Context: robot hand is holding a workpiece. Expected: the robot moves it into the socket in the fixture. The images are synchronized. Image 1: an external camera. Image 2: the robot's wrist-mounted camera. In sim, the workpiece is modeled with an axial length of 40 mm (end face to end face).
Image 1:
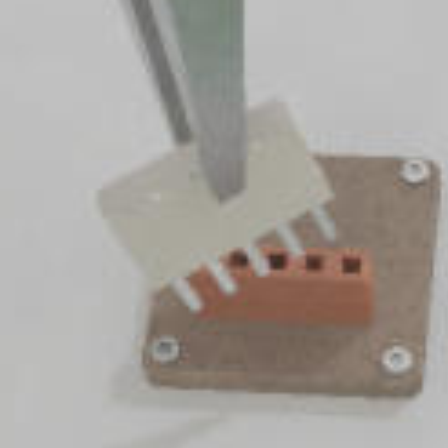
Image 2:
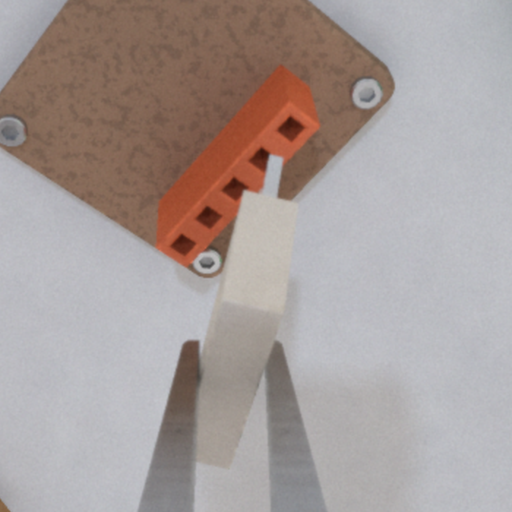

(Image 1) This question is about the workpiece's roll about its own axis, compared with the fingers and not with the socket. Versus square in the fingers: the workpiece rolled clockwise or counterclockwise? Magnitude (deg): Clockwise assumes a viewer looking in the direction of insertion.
11° clockwise
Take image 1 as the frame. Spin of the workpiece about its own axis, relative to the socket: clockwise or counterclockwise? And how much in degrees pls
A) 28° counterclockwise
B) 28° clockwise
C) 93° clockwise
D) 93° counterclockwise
A
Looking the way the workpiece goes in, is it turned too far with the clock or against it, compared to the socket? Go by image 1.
Against it
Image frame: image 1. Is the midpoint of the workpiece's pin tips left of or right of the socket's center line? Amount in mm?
3.0 mm left
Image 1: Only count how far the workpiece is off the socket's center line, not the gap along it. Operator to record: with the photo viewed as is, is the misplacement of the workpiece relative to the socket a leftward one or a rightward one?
Leftward
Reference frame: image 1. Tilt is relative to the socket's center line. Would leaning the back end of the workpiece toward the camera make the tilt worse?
No
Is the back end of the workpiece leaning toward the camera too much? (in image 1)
No
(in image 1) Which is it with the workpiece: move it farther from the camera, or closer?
Move it farther from the camera, 5.4 mm.
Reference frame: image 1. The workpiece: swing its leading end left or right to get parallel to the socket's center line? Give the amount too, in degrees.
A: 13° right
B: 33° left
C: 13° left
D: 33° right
C
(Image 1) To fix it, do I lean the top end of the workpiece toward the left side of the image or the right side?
Right side
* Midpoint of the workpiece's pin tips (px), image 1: (264, 270)
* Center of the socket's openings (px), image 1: (276, 260)
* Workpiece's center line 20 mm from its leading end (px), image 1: (229, 215)
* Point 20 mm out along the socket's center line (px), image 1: (266, 207)
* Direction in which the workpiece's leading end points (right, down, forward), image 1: [0.23, 0.53, 0.82]
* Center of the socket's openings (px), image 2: (235, 190)
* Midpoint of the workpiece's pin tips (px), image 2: (256, 226)
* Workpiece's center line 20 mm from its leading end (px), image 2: (242, 303)
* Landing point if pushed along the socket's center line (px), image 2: (254, 212)
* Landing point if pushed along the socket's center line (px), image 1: (266, 284)
